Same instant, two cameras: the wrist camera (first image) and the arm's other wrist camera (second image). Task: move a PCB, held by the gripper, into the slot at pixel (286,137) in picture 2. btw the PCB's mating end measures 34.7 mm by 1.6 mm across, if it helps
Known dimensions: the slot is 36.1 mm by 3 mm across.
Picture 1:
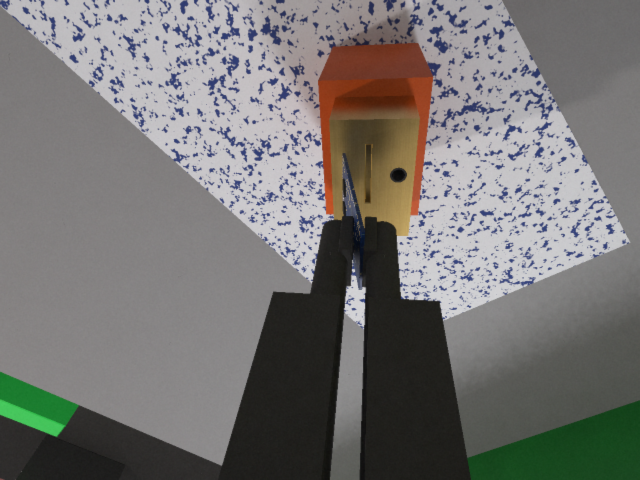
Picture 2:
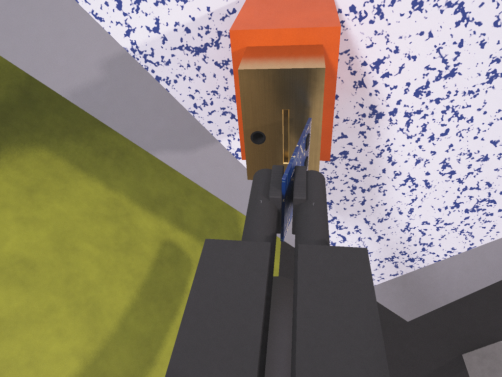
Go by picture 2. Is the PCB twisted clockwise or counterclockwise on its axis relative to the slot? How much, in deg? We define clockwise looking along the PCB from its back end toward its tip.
1 degree clockwise
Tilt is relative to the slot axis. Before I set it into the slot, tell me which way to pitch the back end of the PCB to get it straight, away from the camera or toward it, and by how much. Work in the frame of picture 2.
Away from the camera by 4°
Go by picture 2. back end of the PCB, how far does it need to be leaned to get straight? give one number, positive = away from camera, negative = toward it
+4°
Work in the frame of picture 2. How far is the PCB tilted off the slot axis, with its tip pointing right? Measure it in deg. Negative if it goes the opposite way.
11
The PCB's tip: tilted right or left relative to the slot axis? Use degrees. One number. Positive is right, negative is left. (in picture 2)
11
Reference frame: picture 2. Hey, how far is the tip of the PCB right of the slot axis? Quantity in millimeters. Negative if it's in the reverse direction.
13.2
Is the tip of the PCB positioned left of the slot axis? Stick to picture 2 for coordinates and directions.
No
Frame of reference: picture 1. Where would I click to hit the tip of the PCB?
(343, 181)
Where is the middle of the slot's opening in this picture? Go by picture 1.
(368, 175)
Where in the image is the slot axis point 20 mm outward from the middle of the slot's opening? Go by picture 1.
(367, 193)
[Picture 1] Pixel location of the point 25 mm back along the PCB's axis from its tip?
(349, 208)
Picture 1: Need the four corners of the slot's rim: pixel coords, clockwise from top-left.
(365, 144), (371, 144), (370, 202), (365, 202)
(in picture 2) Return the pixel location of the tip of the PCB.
(308, 145)
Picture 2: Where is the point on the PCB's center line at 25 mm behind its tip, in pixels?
(300, 167)
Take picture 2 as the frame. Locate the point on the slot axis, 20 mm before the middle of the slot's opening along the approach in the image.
(284, 156)
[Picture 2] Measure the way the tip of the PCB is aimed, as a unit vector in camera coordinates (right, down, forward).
[0.30, -0.54, 0.78]
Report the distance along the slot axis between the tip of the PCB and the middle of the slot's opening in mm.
8.0 mm
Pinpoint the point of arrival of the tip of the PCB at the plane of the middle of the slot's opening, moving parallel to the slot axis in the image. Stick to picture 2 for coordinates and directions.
(308, 138)
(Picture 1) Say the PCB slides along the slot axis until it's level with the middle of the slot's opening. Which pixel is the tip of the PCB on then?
(344, 174)
